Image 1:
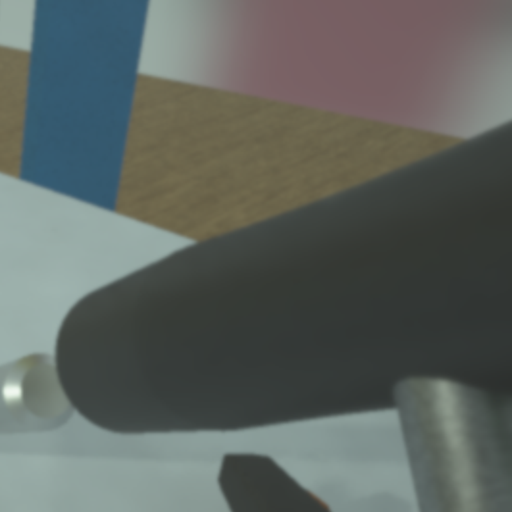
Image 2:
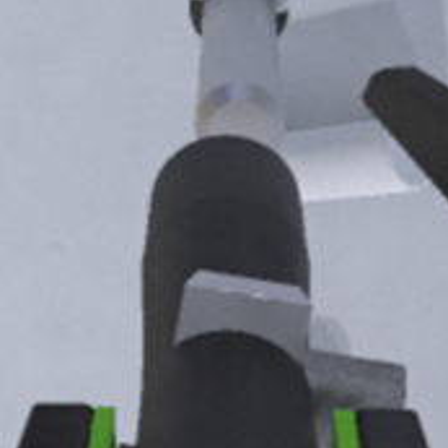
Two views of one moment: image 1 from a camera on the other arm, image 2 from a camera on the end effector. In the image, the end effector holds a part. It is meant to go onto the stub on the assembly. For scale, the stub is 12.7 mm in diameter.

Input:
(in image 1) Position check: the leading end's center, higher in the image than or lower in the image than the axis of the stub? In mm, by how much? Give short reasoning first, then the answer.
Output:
Leading end at (123,359), stub at (46,390)
Gap along the axis ≈ 26.2 mm
Pushed straight on, it lands at (45,379)
Its miss has a component of 11.7 px up in the image
Scale that way ≈ 6.35 px/mm
Offset = 11.7 / 6.35 = 1.8 mm
Answer: 1.8 mm higher
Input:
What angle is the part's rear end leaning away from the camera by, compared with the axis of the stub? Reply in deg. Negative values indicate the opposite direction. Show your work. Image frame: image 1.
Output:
Leading end at (123,359)
30 mm back along its center line: (301,315)
If it were straight, that would be at (295,314)
The difference has a component of 5.9 px away from the camera
At about 10.34 px/mm, that's 5.9 / 10.34 = 0.6 mm
Its rear end leans asin(0.6 / 30) = 1° that way, so its leading end points toward the camera
Answer: +1
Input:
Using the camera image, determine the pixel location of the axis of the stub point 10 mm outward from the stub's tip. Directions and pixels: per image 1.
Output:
(71,385)
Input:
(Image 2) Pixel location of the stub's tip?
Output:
(239,130)
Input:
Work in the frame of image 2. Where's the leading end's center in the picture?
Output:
(225,204)
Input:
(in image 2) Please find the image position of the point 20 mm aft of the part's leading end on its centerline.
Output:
(225,278)
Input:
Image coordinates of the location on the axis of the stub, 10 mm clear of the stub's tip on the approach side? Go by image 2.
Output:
(240,157)
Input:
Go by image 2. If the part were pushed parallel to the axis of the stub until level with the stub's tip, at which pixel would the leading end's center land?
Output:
(226,126)
